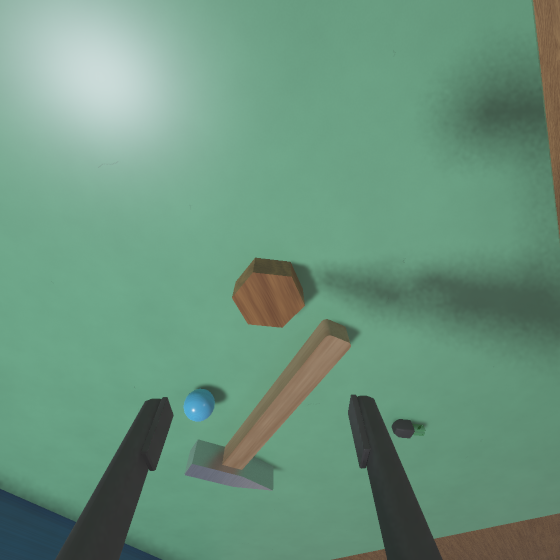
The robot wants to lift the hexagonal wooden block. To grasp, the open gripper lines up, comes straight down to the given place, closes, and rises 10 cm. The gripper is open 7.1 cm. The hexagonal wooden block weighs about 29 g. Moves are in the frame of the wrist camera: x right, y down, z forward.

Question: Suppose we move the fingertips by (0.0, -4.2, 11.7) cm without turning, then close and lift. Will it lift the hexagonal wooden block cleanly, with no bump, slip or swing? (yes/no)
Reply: yes

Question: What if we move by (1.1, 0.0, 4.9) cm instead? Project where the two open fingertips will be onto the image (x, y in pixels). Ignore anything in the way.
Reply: (221, 369) and (347, 367)

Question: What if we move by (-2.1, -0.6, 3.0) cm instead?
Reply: (151, 368) and (292, 366)
